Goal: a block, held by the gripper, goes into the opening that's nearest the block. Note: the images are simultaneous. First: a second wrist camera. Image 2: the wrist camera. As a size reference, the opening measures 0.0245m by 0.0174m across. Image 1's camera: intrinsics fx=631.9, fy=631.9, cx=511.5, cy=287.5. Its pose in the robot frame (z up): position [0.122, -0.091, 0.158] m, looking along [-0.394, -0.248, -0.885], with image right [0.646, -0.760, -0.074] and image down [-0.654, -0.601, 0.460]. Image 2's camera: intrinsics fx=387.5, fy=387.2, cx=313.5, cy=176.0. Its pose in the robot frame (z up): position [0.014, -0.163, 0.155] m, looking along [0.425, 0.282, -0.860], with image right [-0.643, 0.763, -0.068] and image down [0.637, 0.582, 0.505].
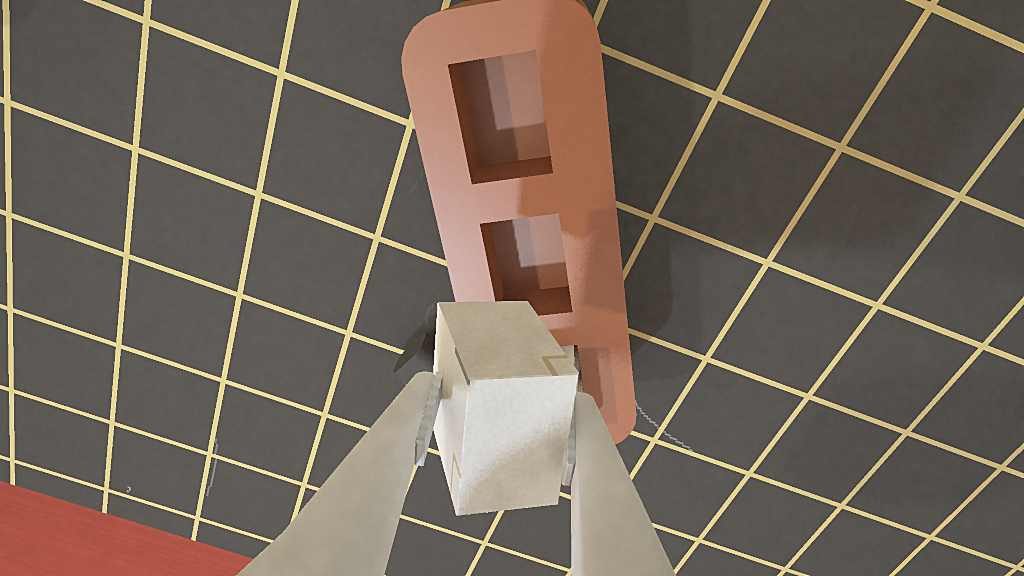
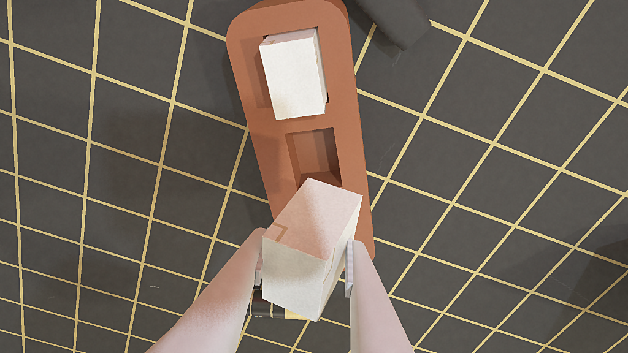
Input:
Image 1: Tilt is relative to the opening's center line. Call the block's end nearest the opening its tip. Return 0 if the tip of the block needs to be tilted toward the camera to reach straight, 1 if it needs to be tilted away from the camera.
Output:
0
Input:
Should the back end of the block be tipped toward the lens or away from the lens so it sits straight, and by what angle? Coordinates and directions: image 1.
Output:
Away from the lens, 7°
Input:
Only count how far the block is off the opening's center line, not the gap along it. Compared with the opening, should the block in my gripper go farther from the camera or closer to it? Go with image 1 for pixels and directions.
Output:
It should go closer to the camera.
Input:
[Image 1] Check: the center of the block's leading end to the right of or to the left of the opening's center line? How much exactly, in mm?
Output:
Left, 6.7 mm
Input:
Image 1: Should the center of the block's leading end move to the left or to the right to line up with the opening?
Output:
Right
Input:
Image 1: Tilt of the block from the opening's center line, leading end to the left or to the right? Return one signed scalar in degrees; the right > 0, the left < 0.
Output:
-19
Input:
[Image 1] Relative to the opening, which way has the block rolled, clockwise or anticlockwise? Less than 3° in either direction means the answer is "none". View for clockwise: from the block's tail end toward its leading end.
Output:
Clockwise
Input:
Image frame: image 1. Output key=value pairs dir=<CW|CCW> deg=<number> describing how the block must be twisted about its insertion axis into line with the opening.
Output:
dir=CCW deg=16
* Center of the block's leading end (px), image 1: [477, 360]
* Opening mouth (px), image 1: [527, 269]
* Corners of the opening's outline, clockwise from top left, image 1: [479, 223], [558, 213], [572, 312], [499, 320]
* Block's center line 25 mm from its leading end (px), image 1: [516, 445]
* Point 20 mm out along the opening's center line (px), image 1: [522, 313]
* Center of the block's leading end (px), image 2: [330, 217]
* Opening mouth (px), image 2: [314, 161]
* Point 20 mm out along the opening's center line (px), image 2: [310, 190]
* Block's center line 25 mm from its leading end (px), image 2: [291, 281]
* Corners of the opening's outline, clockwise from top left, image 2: [284, 133], [333, 127], [342, 186], [297, 191]
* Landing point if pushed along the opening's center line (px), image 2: [333, 159]
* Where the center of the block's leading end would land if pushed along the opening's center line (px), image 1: [496, 272]
